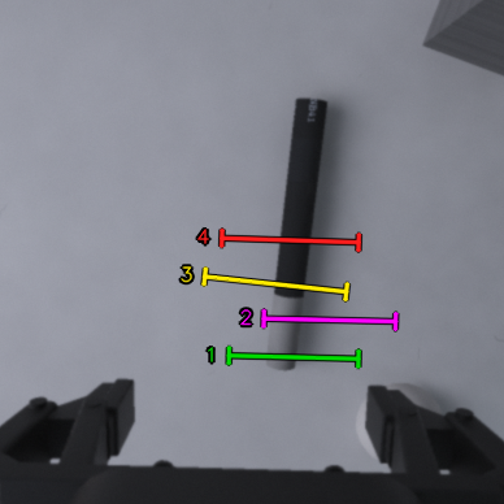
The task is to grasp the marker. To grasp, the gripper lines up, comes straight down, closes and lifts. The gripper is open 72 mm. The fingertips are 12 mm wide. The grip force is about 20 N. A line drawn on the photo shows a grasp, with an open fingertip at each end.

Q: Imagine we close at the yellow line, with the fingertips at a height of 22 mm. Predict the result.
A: The fingers miss it, and close on air.
